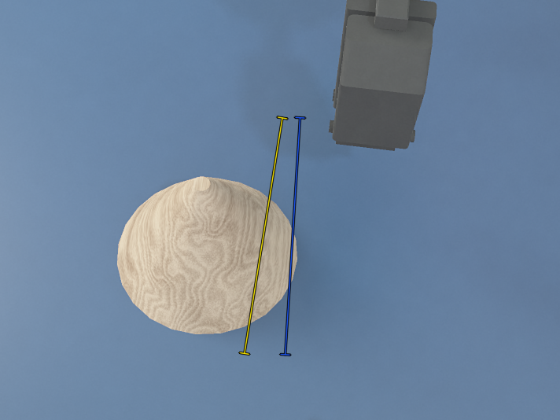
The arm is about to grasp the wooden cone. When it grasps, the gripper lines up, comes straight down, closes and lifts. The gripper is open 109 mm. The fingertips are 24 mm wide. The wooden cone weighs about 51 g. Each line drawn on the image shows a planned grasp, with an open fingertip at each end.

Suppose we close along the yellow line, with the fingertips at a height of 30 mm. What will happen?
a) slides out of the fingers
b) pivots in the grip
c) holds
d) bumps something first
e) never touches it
a
